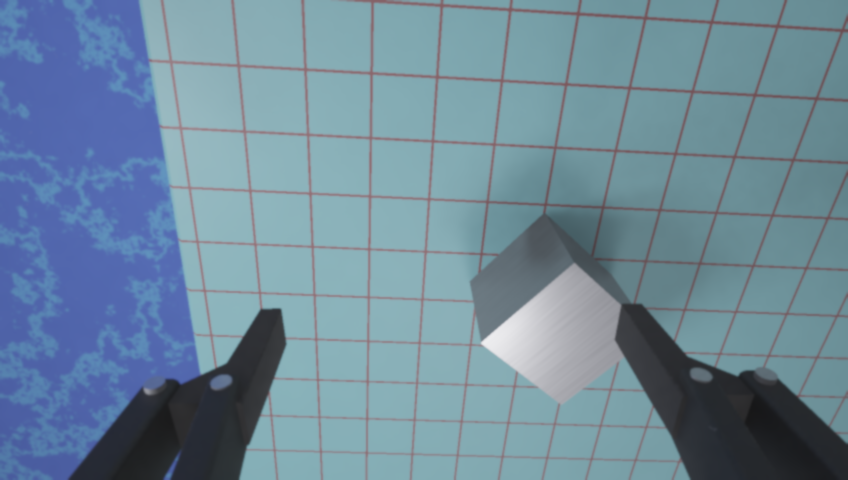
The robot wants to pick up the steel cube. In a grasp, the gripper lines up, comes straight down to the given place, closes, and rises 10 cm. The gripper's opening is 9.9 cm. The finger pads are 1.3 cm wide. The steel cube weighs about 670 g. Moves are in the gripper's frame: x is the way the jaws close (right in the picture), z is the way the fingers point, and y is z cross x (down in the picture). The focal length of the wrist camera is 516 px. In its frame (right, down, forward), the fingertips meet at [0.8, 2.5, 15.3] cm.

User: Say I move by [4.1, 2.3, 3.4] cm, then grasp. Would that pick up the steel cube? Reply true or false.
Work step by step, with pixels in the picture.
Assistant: Open fingertips: [421, 323] and [683, 319]
Their height above the table: 3.4 cm
Way in: clear.
The fingers overlap it by 1.0 cm from their tips.
Width at the pads: 6.1 cm
Once gripped, the pads press on it head-on.
Weight: about 670 g
Center of mass: [552, 305], 0.1 cm horizontally from the middle of where it's gripped
The pads can hold that.
Answer: true

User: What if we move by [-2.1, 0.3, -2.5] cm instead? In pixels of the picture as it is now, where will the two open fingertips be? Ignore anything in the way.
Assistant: [181, 396] and [571, 390]

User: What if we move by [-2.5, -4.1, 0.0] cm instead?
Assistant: [169, 198] and [547, 195]
